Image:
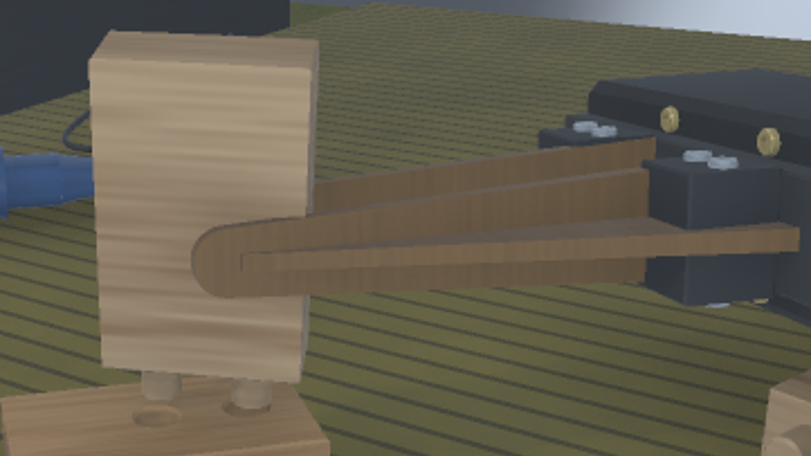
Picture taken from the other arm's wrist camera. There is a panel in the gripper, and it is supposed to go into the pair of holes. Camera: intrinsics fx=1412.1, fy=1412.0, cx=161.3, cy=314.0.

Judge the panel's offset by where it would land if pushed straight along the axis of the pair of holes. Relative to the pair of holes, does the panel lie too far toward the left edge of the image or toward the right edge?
It lies too far toward the right edge.
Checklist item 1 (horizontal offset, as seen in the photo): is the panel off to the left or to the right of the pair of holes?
Right
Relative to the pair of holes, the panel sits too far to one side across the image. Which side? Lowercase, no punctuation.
right
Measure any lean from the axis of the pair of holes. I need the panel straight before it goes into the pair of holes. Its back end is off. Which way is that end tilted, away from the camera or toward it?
Toward the camera.
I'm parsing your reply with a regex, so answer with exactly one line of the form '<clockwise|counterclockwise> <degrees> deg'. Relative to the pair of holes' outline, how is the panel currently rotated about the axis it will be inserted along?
clockwise 21 deg
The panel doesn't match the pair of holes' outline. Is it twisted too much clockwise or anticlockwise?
clockwise
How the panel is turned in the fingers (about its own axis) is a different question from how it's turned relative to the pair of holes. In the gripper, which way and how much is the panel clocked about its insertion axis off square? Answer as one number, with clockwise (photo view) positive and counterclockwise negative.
21°
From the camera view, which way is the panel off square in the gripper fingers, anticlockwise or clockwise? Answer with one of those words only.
clockwise
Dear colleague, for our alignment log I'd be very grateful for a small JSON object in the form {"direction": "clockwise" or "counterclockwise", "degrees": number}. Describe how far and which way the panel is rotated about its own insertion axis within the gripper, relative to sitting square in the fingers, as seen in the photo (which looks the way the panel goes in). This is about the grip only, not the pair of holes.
{"direction": "clockwise", "degrees": 21}
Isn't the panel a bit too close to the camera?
No
